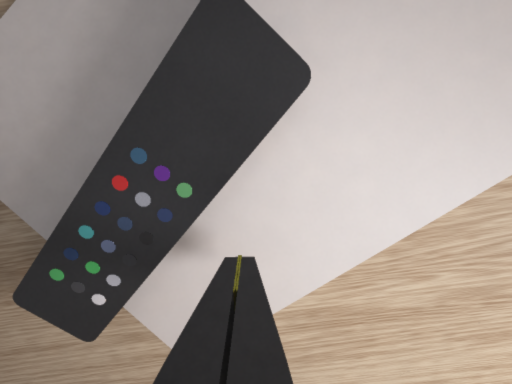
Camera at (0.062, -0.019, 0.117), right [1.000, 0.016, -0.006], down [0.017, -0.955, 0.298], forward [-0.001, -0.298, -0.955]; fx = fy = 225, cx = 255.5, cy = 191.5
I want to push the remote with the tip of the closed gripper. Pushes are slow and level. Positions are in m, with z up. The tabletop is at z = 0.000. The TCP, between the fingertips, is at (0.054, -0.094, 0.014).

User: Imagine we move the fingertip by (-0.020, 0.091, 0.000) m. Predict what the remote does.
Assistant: It slides, and turns counterclockwise by about 25° (seen from above).

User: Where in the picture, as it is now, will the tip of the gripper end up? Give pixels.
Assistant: (190, 78)
